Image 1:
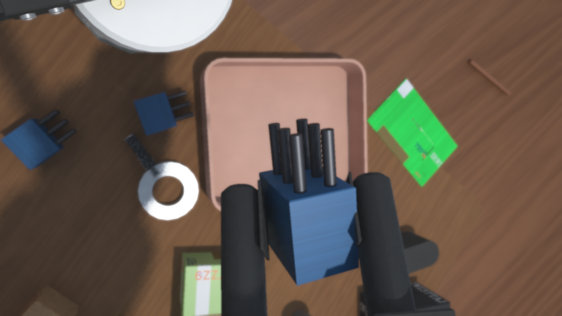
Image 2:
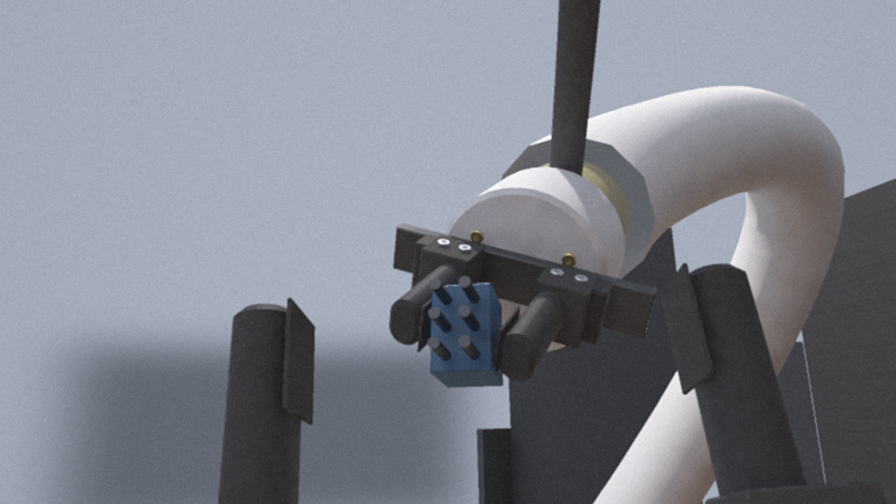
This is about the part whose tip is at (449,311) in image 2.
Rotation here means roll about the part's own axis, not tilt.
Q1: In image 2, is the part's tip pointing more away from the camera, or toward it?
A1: toward

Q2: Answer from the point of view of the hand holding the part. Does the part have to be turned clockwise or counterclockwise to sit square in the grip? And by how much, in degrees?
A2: counterclockwise, 20 degrees
